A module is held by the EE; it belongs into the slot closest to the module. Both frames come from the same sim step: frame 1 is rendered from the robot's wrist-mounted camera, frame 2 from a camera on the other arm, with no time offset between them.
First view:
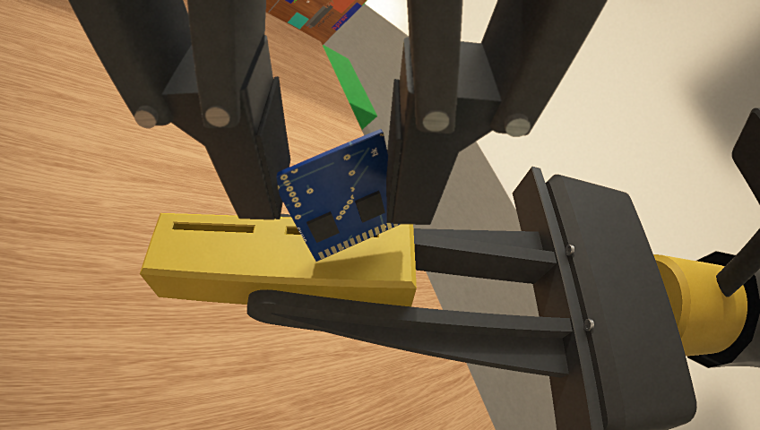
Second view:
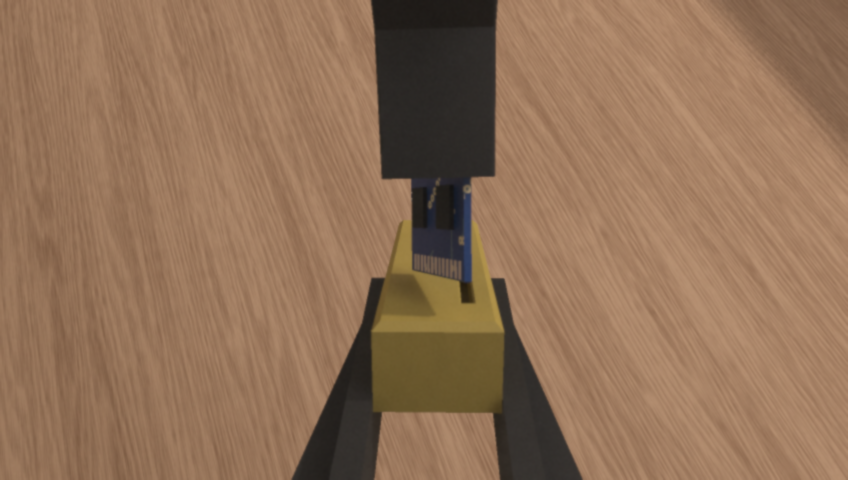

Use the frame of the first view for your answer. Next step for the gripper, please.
Tilt the module's tail end 12 deg right, pivoting on its leading end. Twist it 23 deg clockwise, as seen from its tail end. Move the module 8 mm left and 6 mm away from the camera. Then slide it straight in.
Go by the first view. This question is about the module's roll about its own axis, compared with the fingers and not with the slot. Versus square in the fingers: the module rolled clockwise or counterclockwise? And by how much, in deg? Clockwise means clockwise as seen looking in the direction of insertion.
counterclockwise, 23 deg
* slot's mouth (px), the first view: (331, 231)
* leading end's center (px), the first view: (358, 241)
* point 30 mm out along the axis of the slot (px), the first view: (327, 165)
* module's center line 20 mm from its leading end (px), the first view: (343, 200)
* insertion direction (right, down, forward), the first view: [-0.06, 0.60, 0.80]
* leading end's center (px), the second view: (439, 275)
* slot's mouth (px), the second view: (464, 280)
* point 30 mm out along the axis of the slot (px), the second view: (466, 147)
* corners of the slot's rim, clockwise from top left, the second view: (457, 261), (467, 261), (473, 302), (461, 302)
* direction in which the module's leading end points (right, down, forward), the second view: [0.01, 1.00, 0.04]
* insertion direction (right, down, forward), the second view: [0.00, 0.97, 0.25]
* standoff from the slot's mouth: 4 mm
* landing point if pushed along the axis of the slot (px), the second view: (439, 293)
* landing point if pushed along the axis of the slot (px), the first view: (358, 248)
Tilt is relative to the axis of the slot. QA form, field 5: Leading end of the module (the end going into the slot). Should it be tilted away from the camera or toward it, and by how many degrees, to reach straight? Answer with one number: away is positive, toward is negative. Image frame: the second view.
12°
